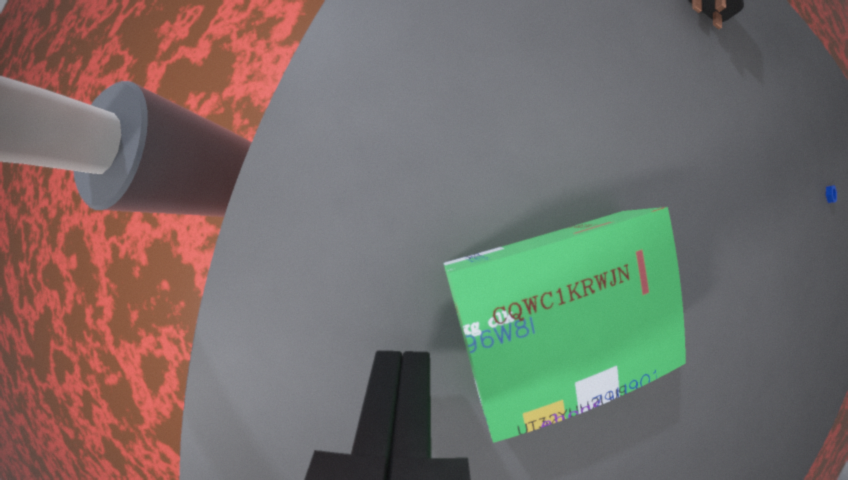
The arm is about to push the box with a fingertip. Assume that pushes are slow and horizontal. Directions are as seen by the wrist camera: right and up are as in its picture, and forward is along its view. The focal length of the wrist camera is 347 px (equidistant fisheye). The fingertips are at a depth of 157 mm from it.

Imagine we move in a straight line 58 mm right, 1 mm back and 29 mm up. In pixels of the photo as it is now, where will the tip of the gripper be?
(527, 309)

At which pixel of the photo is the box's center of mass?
(572, 317)

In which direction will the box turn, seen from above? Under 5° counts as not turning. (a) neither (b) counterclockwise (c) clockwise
c
